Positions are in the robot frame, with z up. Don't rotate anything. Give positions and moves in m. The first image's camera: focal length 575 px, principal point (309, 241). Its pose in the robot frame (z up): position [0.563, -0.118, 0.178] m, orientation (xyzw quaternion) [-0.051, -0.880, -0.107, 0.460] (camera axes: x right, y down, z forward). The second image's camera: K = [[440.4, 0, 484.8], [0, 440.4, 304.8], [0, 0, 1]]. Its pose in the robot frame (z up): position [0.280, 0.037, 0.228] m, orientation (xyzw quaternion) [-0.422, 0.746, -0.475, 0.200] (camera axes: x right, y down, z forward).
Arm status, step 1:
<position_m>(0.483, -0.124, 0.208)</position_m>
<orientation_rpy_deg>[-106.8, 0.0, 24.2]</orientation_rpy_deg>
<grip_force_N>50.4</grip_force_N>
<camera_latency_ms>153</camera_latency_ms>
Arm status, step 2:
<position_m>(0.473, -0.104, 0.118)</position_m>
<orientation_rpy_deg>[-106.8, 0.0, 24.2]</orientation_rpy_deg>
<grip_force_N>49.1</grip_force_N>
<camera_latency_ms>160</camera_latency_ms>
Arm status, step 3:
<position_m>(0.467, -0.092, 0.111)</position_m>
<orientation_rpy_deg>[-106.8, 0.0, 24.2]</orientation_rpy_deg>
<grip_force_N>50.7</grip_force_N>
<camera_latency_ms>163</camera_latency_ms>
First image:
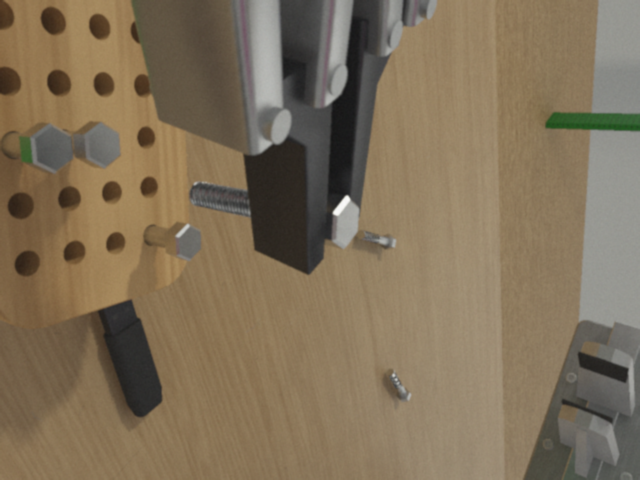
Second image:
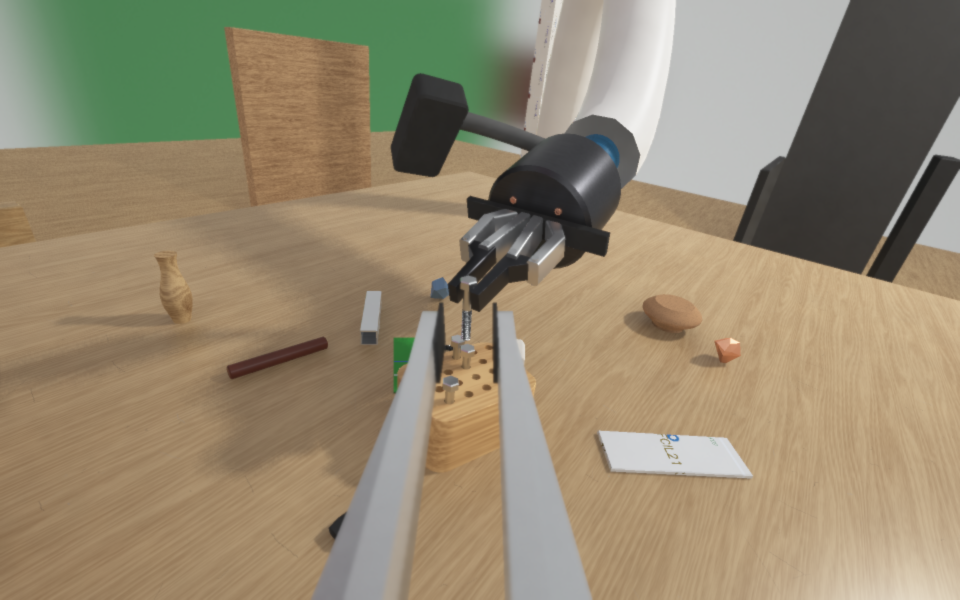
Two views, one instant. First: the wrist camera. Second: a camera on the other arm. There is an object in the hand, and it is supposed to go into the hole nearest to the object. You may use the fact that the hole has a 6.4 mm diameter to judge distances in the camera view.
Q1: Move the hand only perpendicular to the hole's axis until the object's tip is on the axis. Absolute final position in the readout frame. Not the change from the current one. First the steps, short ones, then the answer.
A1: Now at (0.467, -0.092, 0.111)
Move by (-0.001, 0.003, 0.000)
x: 0.467 - 0.001 = 0.466
y: -0.092 + 0.003 = -0.089
z: 0.111 + 0.000 = 0.111
Answer: (0.466, -0.089, 0.111)

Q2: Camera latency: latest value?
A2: 163 ms

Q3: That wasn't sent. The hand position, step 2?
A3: (0.473, -0.104, 0.118)

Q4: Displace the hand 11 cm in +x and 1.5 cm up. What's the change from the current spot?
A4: (0.110, 0.000, 0.015)
